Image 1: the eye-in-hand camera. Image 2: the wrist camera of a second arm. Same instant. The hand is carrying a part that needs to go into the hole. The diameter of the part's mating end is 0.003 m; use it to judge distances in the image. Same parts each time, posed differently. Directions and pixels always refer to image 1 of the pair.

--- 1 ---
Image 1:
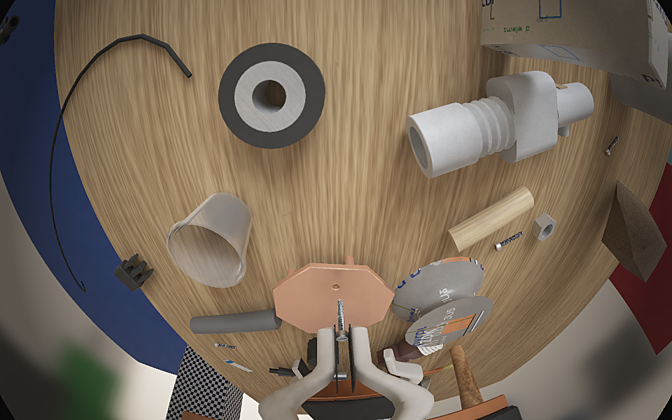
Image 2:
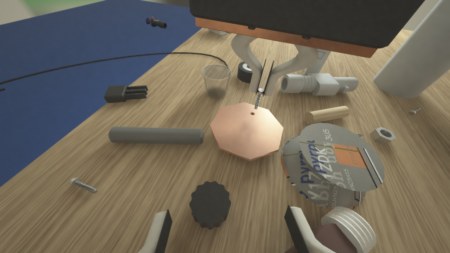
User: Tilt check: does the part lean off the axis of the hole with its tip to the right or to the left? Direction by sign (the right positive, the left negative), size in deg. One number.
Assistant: -1
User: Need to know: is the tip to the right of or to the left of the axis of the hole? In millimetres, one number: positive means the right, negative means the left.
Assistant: 1.7
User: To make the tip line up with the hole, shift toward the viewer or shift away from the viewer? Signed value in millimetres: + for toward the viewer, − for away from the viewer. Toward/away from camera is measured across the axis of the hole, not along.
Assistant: 0.8
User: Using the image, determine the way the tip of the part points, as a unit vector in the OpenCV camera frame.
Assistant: [-0.04, -0.51, 0.86]

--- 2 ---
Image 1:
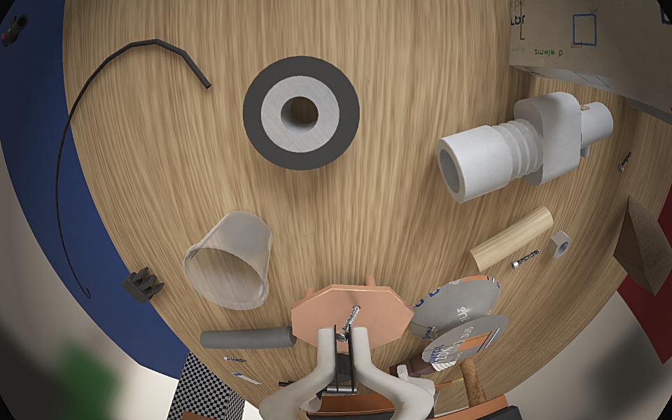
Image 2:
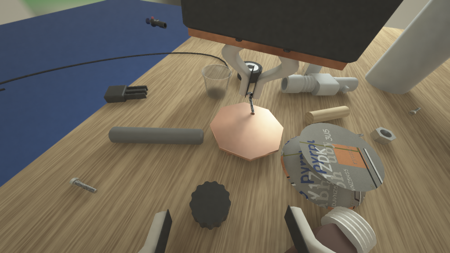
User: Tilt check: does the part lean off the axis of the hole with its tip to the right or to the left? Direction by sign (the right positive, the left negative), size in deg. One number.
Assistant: 22
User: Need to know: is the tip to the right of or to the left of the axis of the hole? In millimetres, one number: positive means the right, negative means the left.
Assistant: 0.3
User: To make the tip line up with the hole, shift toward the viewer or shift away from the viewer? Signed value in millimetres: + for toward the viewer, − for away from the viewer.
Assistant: -1.3
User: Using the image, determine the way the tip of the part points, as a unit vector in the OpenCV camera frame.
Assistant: [0.40, -0.30, 0.87]

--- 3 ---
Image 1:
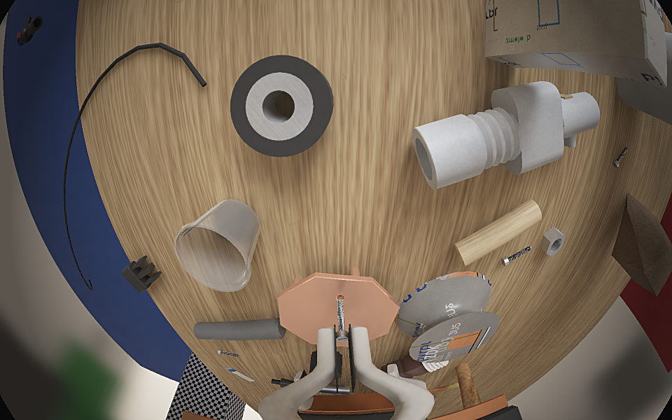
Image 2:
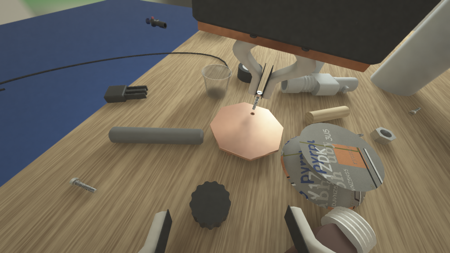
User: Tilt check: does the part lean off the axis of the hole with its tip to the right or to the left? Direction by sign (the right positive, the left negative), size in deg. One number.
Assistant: -4
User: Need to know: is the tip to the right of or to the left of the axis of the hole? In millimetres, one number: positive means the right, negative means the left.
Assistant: -0.2
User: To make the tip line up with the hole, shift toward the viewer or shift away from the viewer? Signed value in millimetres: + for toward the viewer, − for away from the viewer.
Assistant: -2.7
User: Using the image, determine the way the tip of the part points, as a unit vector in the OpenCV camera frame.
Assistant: [-0.04, -0.51, 0.86]

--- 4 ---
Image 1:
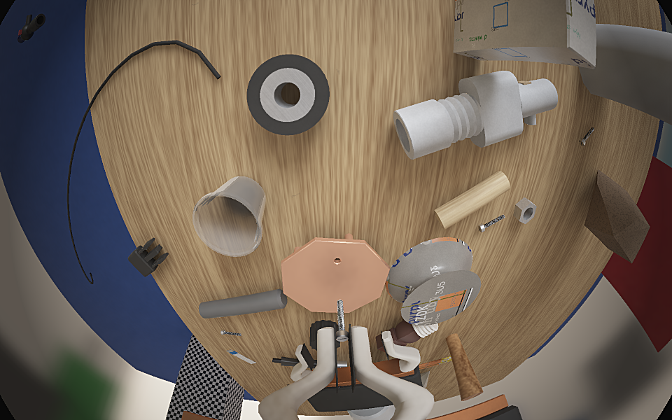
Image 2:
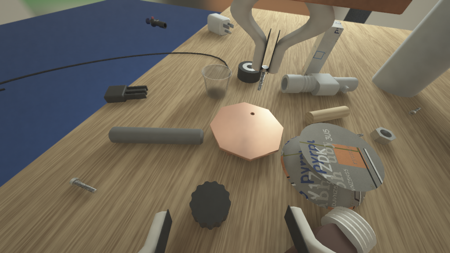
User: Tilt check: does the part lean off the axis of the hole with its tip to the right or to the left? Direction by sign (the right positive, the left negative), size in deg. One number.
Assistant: 0
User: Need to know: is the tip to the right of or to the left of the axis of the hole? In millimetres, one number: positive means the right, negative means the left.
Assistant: 0.0
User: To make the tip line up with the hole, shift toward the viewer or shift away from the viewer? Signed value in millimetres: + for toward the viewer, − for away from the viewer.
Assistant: 0.0
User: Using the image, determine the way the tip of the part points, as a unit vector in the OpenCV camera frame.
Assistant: [-0.04, -0.51, 0.86]
